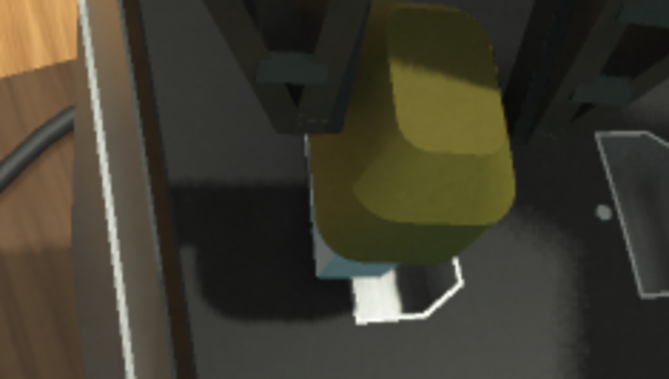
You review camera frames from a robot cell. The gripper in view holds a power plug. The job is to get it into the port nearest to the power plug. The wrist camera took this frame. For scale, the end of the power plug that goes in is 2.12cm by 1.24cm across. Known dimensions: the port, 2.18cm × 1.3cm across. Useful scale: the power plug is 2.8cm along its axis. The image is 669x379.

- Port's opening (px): [394, 226]
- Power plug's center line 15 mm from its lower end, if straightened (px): [396, 128]
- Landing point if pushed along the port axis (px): [355, 199]
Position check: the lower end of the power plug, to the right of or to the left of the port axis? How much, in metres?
0.004 m left
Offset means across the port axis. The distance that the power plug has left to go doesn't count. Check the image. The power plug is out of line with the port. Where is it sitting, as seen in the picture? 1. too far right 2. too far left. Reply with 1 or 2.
2
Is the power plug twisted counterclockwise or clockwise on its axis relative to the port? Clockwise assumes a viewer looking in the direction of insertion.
Clockwise
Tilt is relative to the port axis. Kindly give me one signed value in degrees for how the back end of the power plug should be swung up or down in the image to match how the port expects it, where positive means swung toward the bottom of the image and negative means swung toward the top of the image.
-4°
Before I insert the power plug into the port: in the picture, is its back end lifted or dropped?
Dropped
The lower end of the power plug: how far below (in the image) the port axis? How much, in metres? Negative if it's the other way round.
-0.003
